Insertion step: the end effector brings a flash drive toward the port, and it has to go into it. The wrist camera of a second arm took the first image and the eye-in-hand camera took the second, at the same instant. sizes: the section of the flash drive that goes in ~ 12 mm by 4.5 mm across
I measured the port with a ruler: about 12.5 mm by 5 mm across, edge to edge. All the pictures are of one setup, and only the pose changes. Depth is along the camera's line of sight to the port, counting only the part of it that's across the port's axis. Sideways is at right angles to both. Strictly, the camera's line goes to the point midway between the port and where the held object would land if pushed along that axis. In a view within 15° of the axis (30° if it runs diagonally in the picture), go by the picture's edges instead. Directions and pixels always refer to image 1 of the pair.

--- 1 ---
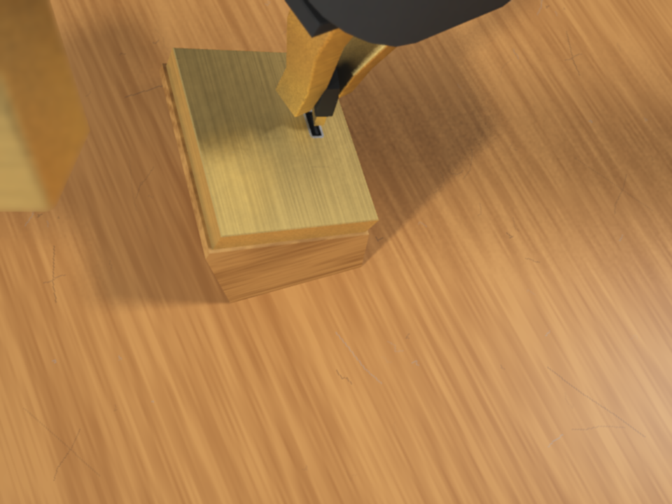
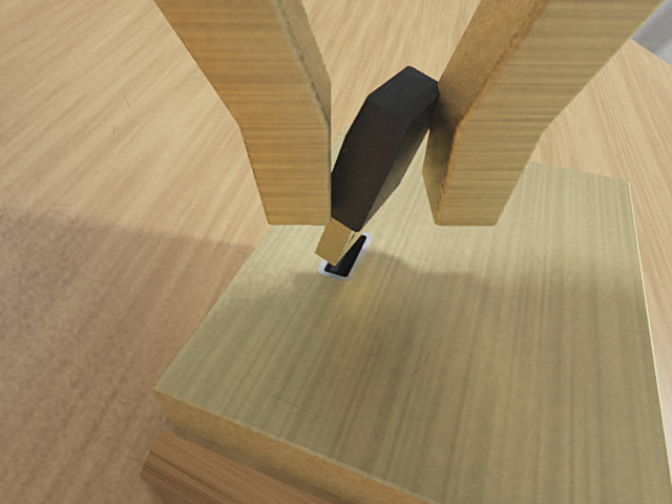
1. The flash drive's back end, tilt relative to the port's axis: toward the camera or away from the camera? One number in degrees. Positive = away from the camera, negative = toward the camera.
-13
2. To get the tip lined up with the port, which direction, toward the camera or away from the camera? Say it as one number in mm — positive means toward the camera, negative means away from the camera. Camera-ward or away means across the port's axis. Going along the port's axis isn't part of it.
1.9
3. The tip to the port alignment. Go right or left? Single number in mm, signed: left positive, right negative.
-1.2
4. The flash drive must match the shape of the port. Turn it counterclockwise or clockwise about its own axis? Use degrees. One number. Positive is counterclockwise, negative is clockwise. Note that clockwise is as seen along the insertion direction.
9
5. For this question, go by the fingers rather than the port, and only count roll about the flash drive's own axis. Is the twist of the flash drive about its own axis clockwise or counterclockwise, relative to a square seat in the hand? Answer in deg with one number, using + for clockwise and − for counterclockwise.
31
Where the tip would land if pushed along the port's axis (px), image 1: [313, 119]

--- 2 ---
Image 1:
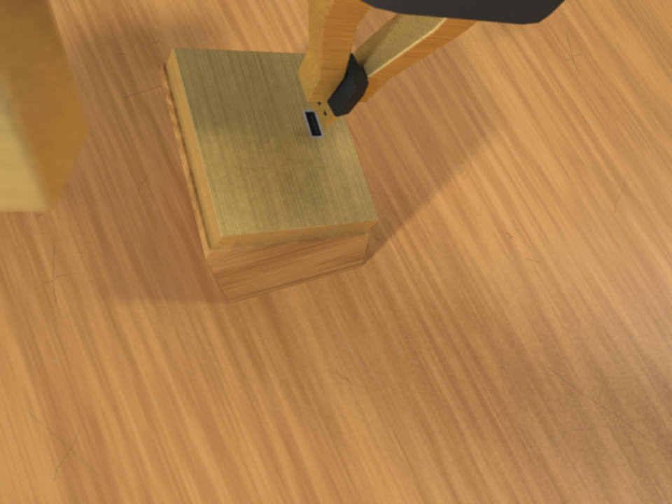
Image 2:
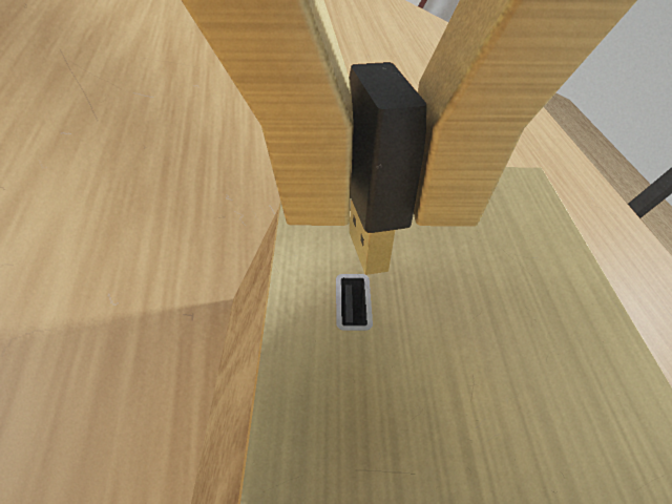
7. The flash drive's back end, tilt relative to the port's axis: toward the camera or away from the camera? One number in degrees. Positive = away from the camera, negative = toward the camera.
-1
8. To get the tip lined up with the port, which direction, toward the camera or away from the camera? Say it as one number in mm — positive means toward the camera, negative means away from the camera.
-3.4
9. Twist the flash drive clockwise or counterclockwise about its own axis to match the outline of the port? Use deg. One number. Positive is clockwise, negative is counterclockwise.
13
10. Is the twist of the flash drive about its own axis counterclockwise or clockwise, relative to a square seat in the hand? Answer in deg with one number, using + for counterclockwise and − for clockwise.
13
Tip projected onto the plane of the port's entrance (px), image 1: [310, 128]

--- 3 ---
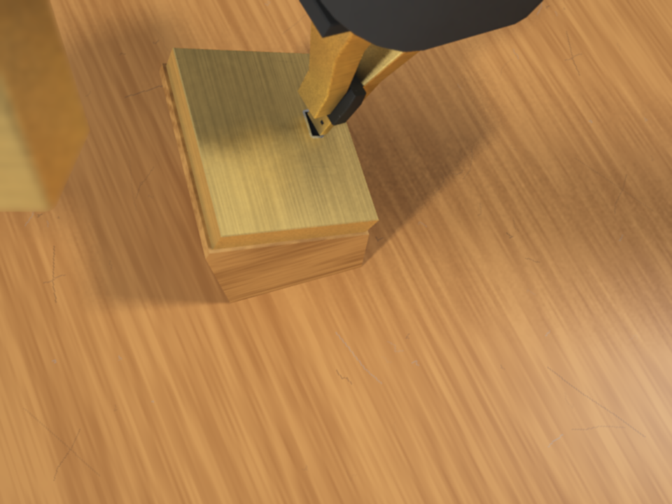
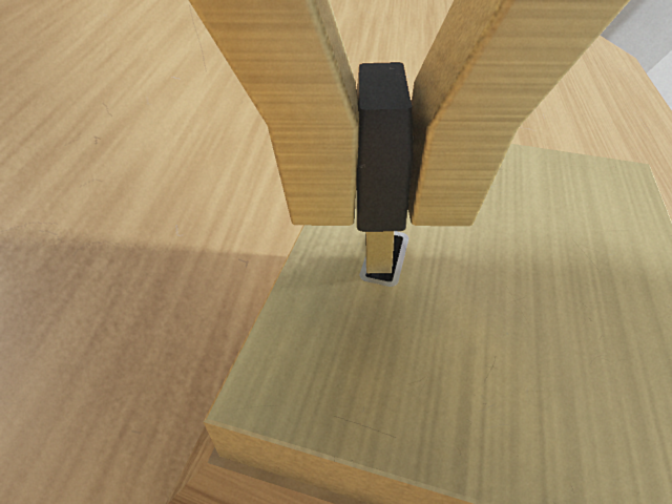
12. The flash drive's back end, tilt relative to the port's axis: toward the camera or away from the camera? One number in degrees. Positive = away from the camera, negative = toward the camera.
3
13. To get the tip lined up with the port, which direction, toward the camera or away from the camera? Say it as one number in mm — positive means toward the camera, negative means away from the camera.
0.9
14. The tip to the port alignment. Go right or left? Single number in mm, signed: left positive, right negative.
1.3
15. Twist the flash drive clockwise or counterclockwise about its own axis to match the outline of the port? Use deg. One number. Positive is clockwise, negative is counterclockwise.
14
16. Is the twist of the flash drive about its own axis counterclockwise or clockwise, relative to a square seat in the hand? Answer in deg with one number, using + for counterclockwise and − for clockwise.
-2
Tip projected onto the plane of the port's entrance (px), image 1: [316, 124]

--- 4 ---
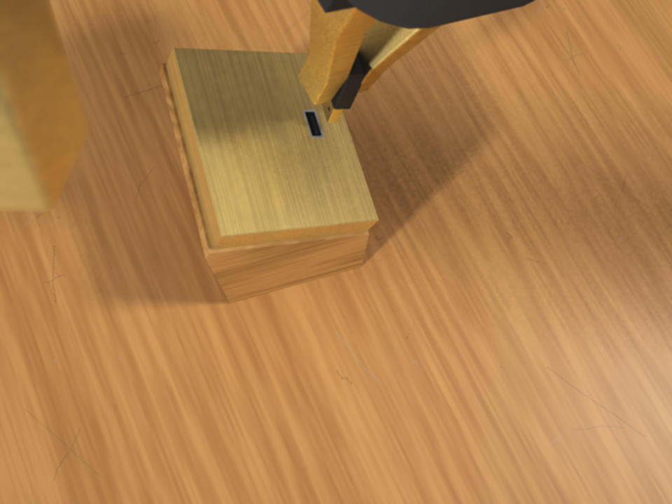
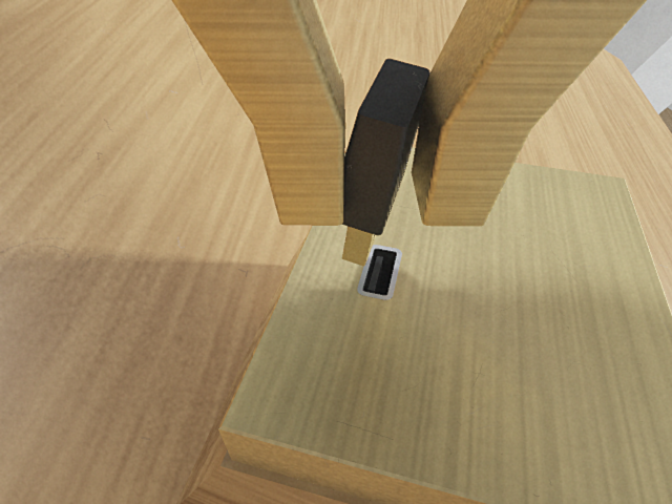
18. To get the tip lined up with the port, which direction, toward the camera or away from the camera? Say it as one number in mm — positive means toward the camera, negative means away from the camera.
3.4
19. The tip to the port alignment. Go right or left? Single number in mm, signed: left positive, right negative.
2.4
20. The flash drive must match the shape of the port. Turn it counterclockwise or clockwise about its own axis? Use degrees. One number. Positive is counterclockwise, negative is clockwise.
4
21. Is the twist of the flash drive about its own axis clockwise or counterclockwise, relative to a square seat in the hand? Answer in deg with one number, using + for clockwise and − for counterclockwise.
19
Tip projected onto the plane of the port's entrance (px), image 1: [320, 122]

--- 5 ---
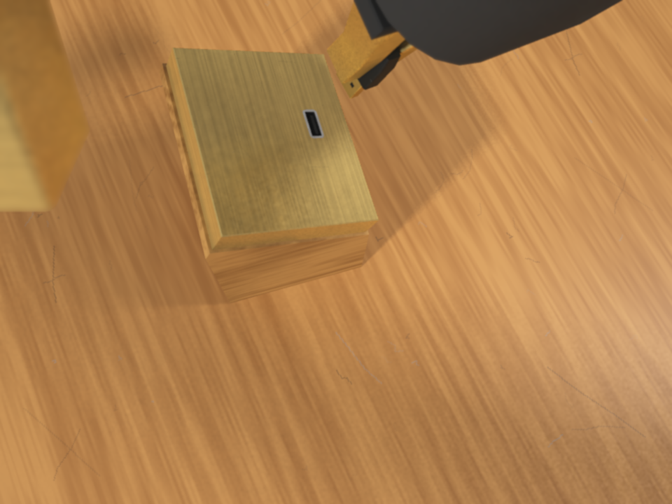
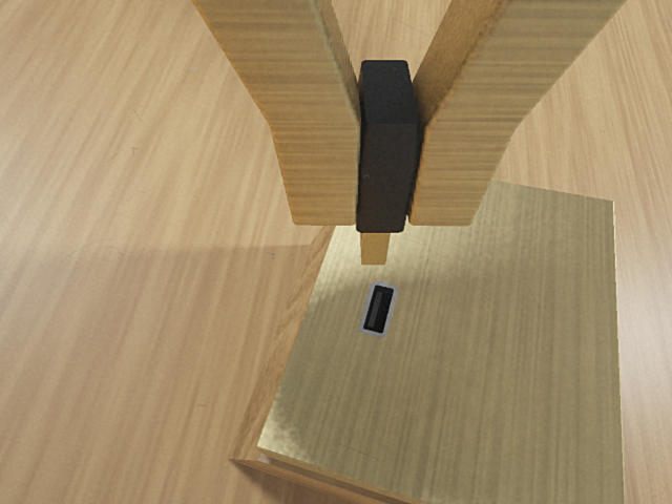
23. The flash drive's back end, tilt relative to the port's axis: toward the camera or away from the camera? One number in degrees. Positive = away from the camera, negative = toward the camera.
-5
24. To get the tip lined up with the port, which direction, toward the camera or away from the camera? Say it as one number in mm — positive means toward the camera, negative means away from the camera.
1.5
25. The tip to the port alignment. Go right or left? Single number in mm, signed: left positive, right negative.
1.5
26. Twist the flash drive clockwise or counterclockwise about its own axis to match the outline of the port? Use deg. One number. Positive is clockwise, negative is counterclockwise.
17
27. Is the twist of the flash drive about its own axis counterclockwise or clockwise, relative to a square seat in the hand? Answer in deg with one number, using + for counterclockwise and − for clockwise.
0
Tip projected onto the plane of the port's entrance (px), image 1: [317, 123]
